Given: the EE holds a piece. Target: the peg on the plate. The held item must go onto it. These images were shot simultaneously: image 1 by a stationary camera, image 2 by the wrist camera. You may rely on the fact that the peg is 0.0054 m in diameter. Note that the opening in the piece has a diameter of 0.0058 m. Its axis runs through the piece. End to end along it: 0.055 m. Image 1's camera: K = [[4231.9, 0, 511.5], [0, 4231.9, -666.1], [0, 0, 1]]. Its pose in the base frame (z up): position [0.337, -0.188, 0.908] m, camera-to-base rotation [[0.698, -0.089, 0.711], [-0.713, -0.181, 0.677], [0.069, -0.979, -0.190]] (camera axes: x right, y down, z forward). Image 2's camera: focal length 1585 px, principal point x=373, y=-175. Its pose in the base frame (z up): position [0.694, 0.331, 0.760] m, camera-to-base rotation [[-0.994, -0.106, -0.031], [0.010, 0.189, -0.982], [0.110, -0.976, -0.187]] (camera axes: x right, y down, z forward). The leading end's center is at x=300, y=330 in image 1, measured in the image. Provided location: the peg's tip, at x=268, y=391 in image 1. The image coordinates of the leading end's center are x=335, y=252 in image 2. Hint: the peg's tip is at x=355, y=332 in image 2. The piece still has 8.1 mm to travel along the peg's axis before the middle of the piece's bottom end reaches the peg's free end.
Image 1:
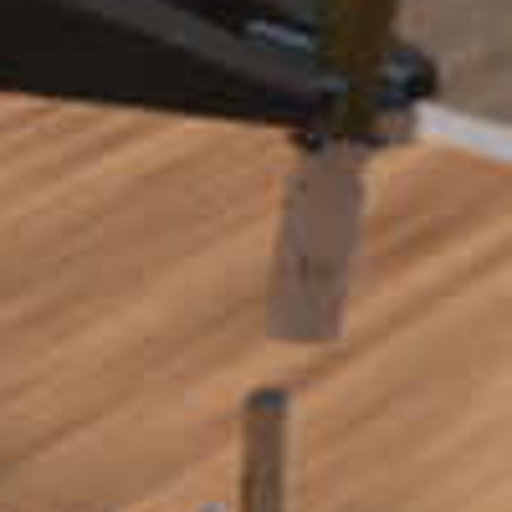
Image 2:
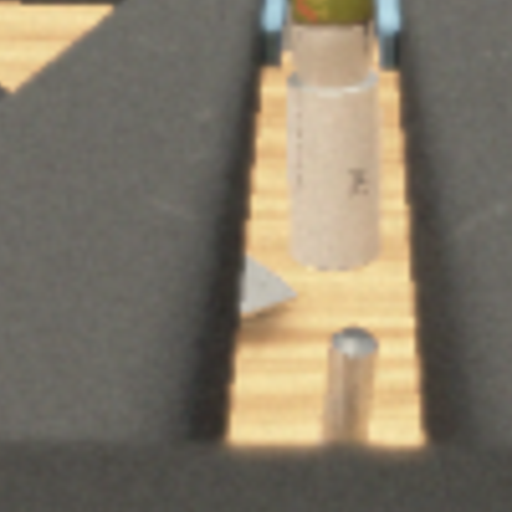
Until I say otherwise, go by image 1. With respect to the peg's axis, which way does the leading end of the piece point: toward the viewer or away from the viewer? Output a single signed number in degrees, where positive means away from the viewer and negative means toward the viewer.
-4
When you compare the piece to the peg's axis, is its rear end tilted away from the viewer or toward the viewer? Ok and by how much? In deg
away, 4°
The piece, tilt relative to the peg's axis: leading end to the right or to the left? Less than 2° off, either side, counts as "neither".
left
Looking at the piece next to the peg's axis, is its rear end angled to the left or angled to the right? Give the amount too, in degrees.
right, 6°
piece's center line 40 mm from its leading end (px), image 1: x=354, y=27
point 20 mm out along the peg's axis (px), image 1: x=277, y=242
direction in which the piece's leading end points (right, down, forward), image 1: [-0.17, 0.98, 0.12]
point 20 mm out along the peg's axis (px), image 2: x=375, y=160
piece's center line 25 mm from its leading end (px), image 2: x=332, y=30
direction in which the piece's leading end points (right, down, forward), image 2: [0.01, 0.99, 0.16]
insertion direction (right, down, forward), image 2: [-0.11, 0.98, 0.19]
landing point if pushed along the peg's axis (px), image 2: x=327, y=321
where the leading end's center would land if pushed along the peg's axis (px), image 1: x=296, y=390
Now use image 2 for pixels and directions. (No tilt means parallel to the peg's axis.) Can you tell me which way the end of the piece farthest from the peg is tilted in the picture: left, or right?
Left
